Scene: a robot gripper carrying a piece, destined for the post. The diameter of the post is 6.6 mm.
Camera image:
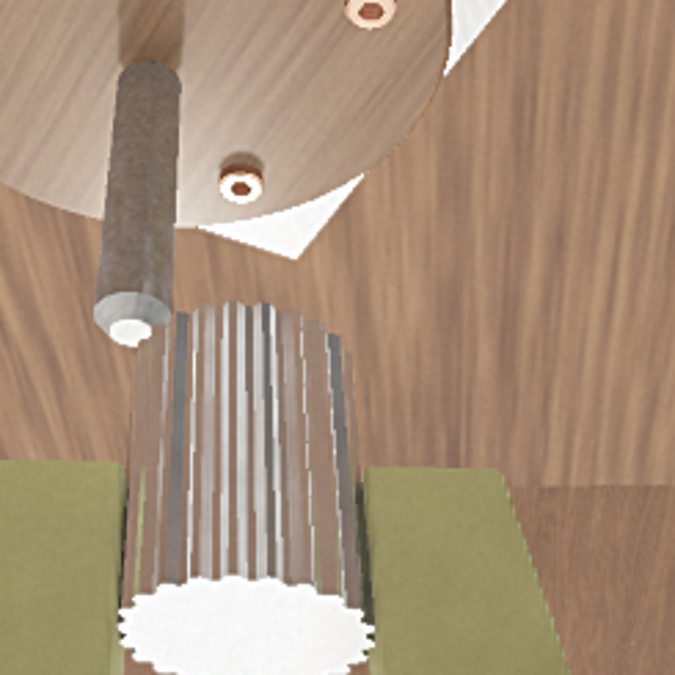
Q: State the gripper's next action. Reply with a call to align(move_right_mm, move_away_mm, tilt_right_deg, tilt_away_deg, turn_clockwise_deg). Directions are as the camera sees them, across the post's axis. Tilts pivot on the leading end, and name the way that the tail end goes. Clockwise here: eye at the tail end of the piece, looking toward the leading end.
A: align(-9.3, 0.1, 0, -2, 0)

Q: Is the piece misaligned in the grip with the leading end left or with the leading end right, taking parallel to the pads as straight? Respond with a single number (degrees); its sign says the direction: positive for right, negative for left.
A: 1

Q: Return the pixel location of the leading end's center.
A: (242, 364)

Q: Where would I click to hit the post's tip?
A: (131, 332)

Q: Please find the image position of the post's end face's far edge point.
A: (131, 345)

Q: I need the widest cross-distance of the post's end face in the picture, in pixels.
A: 43 px

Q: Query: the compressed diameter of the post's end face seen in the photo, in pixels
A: 26 px

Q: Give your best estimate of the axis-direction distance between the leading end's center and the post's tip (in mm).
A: 2.4 mm

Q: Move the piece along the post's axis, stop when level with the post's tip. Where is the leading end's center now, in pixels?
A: (242, 337)
